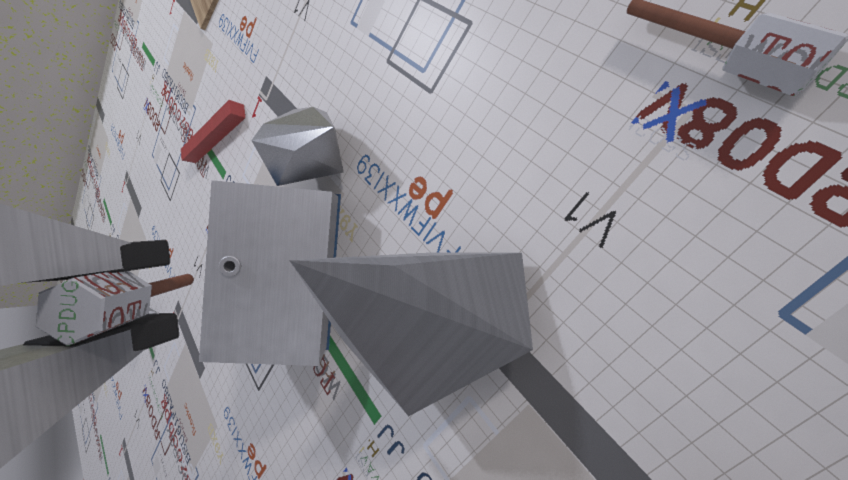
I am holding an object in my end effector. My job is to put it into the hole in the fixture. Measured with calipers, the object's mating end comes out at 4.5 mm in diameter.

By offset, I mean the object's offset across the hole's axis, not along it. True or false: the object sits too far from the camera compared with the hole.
True

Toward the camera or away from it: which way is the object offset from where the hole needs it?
Away

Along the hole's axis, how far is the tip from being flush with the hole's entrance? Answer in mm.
36 mm

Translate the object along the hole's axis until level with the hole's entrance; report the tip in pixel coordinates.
(227, 268)

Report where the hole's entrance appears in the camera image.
(229, 266)

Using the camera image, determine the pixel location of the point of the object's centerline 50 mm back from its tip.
(78, 309)

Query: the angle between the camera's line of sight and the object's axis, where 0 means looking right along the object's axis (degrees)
27°

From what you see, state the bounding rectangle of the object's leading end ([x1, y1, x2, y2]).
[181, 273, 193, 285]

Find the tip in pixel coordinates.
(187, 279)

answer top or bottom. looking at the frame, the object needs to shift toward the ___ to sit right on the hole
top

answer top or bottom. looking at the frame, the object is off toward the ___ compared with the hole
bottom

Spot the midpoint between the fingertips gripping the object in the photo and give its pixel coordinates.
(152, 289)

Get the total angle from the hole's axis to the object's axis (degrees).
0°
